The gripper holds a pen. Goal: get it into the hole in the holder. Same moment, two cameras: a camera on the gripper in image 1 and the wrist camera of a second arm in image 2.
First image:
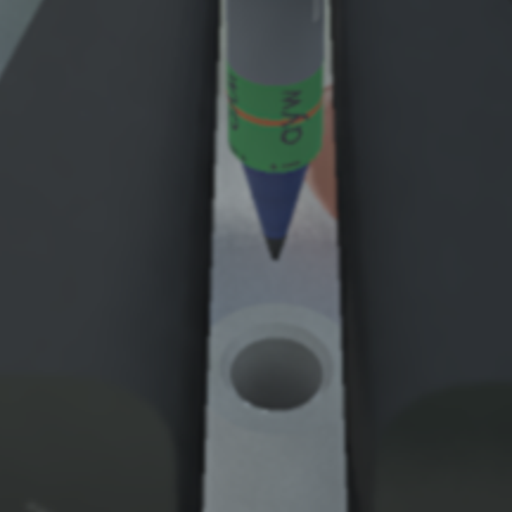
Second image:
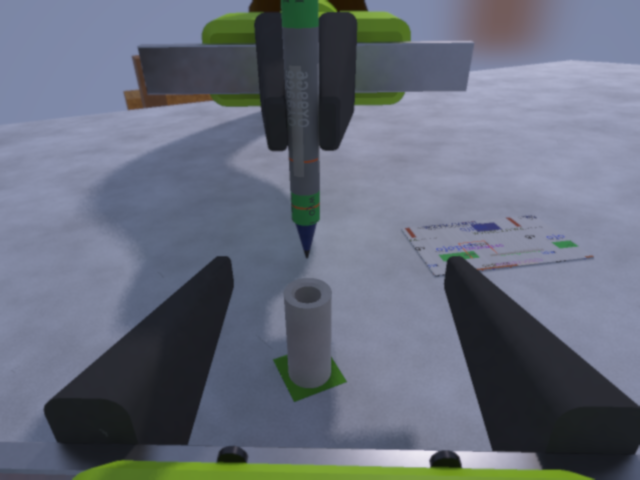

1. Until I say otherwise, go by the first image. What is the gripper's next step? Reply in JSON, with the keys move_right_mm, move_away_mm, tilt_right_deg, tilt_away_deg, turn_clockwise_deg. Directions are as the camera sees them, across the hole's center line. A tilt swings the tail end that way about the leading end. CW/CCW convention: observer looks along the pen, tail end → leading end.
{"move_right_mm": 0.1, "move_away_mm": -0.1, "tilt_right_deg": 0, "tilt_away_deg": 0, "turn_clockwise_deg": 0}
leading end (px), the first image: (275,257)
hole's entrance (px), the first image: (276,366)
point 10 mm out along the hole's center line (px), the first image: (276,287)
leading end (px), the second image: (307,257)
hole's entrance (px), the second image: (307,292)
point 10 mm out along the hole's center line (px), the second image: (307,267)
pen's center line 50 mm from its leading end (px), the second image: (302,88)
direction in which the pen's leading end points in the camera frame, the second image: [0.01, 0.85, 0.53]
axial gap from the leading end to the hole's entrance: 13.6 mm
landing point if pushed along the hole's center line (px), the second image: (308,292)
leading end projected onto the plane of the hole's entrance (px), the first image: (275,365)

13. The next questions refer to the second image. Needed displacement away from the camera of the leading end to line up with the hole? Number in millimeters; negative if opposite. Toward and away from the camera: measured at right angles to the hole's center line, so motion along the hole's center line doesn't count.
0.1
